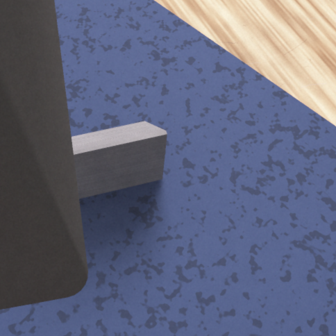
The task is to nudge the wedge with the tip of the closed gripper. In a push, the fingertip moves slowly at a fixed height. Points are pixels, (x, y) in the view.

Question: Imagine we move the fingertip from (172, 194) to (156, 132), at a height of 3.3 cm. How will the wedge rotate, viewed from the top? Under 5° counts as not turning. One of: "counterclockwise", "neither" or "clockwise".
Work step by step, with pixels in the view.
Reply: In the view, it goes mostly up.
The center of mass is at (106, 155). Projected to the push's height, it's at (104, 139).
The push's line passes right of the center of mass.
Pushing up, right of the center of mass, turns it counterclockwise.
Answer: counterclockwise
